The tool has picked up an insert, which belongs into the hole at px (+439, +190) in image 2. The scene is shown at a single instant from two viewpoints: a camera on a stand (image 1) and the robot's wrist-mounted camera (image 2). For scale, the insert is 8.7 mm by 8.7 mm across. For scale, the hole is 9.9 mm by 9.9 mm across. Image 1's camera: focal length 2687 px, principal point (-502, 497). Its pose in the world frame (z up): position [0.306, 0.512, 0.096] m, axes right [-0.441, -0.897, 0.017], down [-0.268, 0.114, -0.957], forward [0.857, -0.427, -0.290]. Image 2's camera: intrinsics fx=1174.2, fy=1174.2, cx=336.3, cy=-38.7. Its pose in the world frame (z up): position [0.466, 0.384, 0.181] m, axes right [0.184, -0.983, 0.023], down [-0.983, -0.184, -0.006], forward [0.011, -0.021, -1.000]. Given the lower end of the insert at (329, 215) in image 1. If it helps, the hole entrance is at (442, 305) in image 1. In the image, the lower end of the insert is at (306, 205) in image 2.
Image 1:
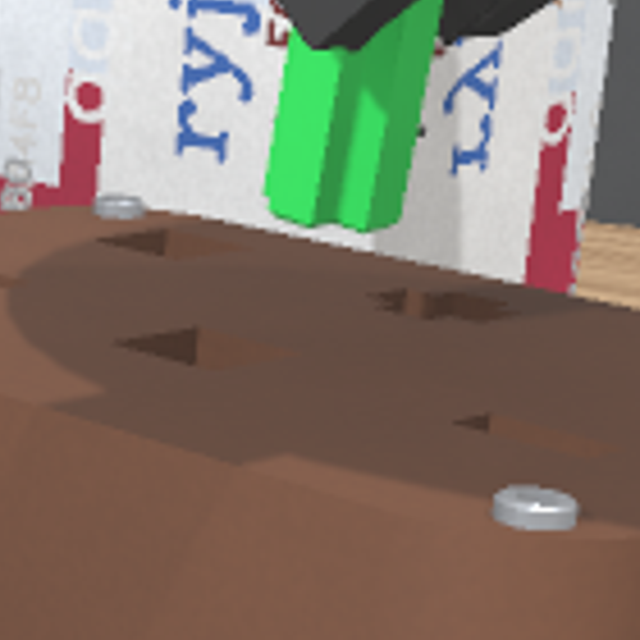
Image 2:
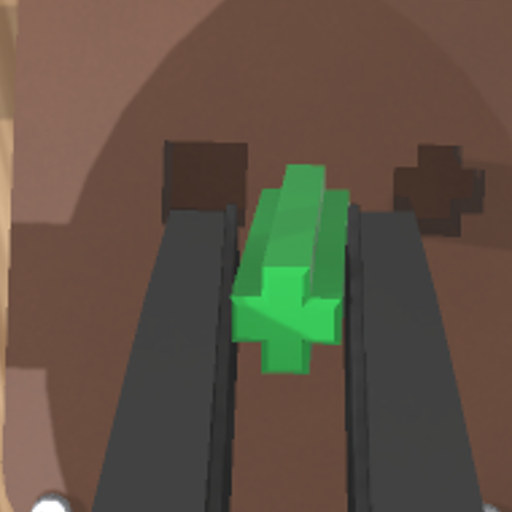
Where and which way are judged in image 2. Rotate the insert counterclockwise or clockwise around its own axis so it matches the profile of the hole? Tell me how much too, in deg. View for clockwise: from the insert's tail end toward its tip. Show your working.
Across its tip, its midline runs from (268, 204) to (343, 205)
Matched to the hole, that would run from (268, 203) to (343, 206)
So it's rolled about 1° counterclockwise
Answer: 1° clockwise
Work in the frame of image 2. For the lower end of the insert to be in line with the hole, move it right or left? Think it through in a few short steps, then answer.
Tip at (306, 205), hole at (439, 190)
Gap along the axis ≈ 8.0 mm
Pushed straight in, it lands at (306, 190)
Its miss has a component of 132.7 px left
Scale that way ≈ 9.24 px/mm
Offset = 132.7 / 9.24 = 14.4 mm
Answer: Right
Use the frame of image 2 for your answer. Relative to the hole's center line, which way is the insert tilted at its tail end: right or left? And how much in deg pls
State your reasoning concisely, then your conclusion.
Tip at (306, 205)
20 mm back along its center line: (292, 281)
If it were straight, that would be at (305, 252)
The difference has a component of 12.7 px left
At about 11.89 px/mm, that's 12.7 / 11.89 = 1.1 mm
Its tail end leans asin(1.1 / 20) = 3° that way, so its tip points right
Answer: 3° left
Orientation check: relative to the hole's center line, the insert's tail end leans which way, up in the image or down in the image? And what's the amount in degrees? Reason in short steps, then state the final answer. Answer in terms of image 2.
Tip at (306, 205)
20 mm back along its center line: (292, 281)
If it were straight, that would be at (305, 252)
The difference has a component of 29.2 px down in the image
At about 11.91 px/mm, that's 29.2 / 11.91 = 2.5 mm
Its tail end leans asin(2.5 / 20) = 7° that way, so its tip points up in the image
Answer: 7° down
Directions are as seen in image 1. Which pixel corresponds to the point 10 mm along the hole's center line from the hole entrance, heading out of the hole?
(459, 167)
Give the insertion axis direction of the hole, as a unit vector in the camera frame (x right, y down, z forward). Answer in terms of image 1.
[-0.02, 0.96, 0.29]
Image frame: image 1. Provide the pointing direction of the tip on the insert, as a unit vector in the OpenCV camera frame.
[-0.05, 0.91, 0.41]
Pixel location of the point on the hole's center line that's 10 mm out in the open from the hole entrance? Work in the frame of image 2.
(450, 209)
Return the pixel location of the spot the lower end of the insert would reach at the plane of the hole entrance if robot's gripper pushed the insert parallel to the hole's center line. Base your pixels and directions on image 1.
(316, 329)
